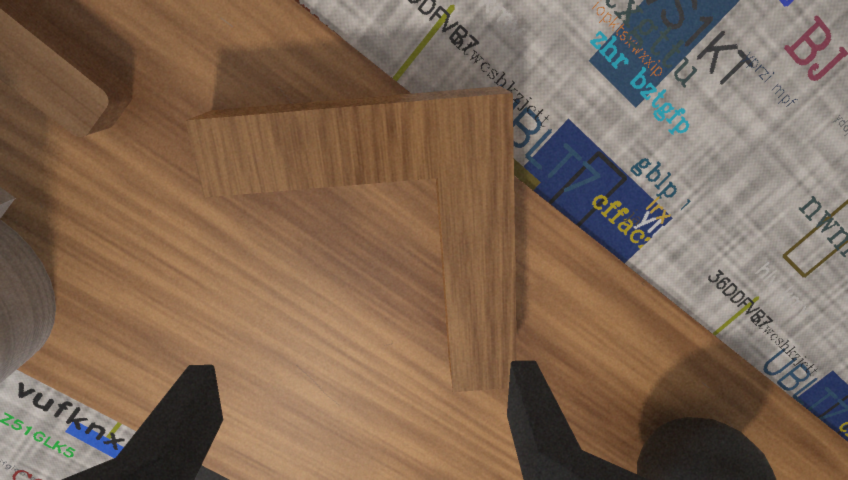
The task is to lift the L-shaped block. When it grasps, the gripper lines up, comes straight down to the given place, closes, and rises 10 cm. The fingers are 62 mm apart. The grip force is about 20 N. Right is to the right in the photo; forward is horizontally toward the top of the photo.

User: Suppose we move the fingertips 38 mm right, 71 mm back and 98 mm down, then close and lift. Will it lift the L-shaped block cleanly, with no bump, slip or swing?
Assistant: Yes

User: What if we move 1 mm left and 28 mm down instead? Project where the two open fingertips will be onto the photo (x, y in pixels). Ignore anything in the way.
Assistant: [250, 326] and [486, 324]

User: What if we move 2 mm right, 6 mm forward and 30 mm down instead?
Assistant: [260, 303] and [496, 300]

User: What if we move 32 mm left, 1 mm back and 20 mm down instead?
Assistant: [116, 348] and [366, 345]

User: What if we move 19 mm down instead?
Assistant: [244, 345] and [495, 342]

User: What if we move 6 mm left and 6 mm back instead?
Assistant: [195, 419] and [480, 414]

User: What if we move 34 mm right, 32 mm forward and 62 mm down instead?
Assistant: [385, 175] and [588, 174]

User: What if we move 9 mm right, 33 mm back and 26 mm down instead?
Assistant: [299, 431] and [517, 428]
